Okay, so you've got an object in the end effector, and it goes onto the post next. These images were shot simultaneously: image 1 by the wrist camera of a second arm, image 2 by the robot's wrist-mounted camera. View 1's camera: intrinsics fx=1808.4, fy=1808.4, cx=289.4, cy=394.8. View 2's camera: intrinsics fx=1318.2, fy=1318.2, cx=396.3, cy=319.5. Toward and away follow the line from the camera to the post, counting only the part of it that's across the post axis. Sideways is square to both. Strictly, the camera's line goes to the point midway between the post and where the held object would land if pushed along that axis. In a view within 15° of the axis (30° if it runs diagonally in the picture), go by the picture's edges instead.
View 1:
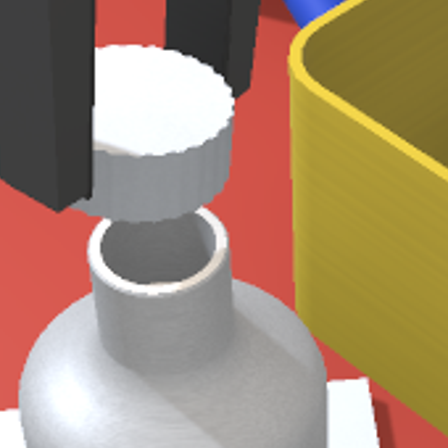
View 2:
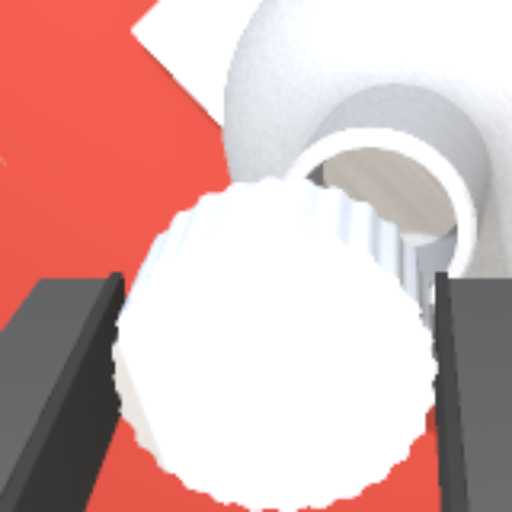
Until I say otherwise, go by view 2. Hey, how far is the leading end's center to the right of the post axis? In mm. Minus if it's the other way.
-4.0
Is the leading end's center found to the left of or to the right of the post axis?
left
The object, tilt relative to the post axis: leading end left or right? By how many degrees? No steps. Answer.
left, 8°
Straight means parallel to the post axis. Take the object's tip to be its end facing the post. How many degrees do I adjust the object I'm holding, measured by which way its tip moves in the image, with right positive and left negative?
8°
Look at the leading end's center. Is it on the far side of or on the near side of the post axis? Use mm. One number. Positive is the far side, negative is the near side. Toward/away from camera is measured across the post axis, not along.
3.6
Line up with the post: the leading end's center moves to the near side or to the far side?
near side
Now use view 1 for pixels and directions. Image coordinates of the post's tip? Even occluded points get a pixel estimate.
(158, 244)
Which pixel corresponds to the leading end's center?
(132, 163)
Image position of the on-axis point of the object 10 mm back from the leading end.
(134, 108)
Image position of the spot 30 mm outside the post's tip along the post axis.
(143, 101)
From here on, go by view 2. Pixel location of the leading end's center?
(284, 319)
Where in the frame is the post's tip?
(373, 228)
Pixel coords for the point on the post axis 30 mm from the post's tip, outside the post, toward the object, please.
(319, 344)
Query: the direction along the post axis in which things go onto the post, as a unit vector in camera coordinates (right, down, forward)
[0.15, -0.42, 0.90]
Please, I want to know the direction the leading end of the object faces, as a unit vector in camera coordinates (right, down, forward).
[0.00, -0.44, 0.90]
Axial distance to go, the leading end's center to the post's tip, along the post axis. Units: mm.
22.0 mm
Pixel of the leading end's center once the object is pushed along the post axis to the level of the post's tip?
(328, 238)
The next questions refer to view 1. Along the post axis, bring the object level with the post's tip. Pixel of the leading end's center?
(144, 266)
